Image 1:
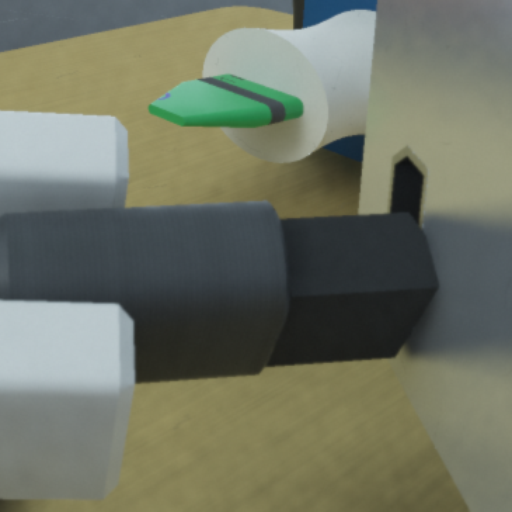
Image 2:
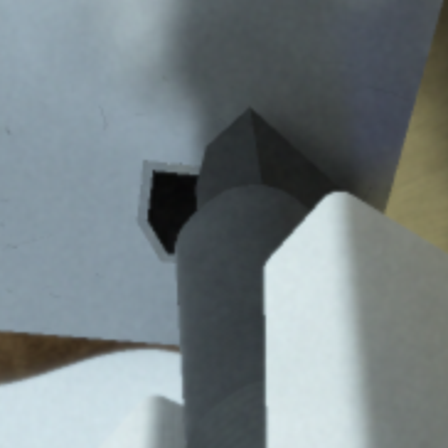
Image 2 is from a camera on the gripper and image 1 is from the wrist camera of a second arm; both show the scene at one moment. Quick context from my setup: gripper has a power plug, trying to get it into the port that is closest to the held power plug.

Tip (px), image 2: (271, 189)
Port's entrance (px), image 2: (229, 220)

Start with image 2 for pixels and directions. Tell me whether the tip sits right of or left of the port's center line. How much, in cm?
0.5 cm right

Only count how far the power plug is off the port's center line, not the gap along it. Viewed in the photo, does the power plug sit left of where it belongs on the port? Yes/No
No
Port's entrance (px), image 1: (402, 231)

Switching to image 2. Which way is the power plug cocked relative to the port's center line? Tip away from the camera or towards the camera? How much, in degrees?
3° away

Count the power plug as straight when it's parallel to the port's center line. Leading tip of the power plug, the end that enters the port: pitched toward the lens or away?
Away

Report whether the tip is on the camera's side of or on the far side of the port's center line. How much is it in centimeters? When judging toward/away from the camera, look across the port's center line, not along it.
0.4 cm to the camera's side

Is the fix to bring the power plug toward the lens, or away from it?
Away from the lens, 4 mm.
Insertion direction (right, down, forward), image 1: [0.99, 0.01, 0.12]
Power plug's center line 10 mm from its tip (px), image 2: (279, 238)
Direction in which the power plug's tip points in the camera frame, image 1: [0.98, -0.03, 0.18]
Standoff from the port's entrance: 0.1 cm
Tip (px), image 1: (406, 281)

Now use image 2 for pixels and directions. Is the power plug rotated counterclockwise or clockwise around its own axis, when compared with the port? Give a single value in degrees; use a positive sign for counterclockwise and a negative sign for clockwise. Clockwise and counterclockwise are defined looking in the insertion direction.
-37

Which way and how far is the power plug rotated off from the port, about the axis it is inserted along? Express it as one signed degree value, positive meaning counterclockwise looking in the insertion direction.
-37°
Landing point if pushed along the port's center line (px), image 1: (412, 281)
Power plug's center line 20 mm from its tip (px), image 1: (242, 291)
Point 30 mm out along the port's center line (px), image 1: (157, 233)
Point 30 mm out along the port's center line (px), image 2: (239, 399)
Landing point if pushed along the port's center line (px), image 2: (270, 186)

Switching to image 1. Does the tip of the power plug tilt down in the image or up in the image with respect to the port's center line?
Up
